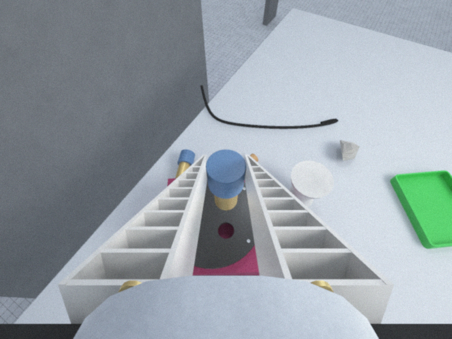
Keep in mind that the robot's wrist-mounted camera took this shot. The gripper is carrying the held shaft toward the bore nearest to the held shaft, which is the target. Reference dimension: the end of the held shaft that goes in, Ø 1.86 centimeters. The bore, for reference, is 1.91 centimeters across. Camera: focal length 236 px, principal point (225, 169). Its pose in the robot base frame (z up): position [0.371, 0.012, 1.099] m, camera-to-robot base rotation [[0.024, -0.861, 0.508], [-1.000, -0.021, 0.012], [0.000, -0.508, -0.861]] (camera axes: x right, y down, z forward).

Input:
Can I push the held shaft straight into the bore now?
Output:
Yes. It's lined up and straight, so slide it straight in.
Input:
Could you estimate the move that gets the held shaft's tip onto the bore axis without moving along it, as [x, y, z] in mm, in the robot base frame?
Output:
[0.0, 0.0, 0.0]
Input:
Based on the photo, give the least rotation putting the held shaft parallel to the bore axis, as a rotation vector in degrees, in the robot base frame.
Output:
[0, 0, 0]
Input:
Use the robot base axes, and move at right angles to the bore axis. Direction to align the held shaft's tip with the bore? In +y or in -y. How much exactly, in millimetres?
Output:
0.0 mm
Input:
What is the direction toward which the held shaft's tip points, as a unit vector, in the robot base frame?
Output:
[0.00, 0.00, -1.00]
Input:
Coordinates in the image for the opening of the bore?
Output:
(225, 230)
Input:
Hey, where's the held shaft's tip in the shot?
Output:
(226, 200)
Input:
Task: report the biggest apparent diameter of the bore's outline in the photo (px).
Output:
16
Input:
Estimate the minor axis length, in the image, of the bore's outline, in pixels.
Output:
16
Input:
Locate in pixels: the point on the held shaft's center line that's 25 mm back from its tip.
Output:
(226, 187)
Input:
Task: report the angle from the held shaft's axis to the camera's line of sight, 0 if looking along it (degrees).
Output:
23
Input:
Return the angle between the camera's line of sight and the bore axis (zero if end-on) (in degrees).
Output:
16
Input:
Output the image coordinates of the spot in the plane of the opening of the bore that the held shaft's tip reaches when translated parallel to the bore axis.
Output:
(225, 230)
